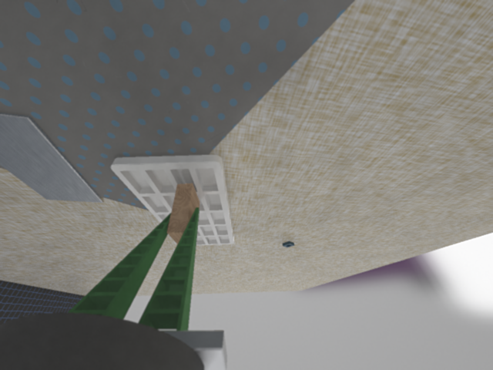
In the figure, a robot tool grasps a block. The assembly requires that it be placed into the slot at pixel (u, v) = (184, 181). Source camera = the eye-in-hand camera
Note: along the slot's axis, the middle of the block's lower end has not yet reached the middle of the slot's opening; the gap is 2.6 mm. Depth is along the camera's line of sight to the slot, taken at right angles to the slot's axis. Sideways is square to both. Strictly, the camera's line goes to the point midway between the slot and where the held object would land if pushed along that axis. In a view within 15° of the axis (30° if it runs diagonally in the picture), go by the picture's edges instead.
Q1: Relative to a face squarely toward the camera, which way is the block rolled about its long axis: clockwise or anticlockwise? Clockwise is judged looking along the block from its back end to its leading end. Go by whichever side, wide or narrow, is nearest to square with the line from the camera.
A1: anticlockwise

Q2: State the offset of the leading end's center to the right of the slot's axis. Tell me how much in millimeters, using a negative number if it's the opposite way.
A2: 6.4

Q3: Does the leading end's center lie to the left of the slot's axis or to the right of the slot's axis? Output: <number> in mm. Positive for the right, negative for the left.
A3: 6.4

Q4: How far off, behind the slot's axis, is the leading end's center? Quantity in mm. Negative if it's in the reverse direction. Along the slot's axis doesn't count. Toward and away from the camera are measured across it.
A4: 14.6

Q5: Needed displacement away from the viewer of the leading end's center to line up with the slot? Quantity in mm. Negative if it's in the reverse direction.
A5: -14.6

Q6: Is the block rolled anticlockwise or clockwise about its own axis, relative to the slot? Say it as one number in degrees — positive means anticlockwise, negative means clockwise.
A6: 0

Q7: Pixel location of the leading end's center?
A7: [189, 193]

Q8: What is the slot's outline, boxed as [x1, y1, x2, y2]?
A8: [169, 168, 197, 192]

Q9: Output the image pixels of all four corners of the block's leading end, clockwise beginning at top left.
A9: [177, 184], [192, 182], [200, 201], [186, 202]

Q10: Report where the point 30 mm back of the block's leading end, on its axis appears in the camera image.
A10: [185, 220]

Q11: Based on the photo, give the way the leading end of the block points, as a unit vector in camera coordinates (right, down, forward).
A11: [-0.09, -0.78, 0.62]

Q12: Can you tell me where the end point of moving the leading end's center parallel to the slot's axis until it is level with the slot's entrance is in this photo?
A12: [189, 191]
